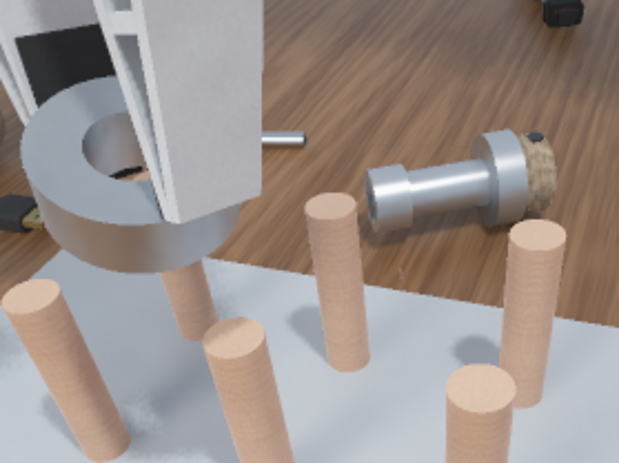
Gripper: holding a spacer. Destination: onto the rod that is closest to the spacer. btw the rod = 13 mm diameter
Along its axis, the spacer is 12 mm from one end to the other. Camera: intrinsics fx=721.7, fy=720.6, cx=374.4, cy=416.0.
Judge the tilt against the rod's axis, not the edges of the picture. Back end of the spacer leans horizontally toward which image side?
Right
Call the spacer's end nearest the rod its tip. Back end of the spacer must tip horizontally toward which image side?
Left
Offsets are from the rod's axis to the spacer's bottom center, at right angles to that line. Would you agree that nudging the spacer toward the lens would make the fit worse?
No
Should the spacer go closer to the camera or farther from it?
Closer
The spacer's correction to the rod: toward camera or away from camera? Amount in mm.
Toward camera, 7.4 mm.
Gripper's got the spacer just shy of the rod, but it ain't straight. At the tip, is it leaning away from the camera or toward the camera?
Away
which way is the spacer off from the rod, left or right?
left
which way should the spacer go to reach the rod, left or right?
right
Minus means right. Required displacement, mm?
-8.8 mm
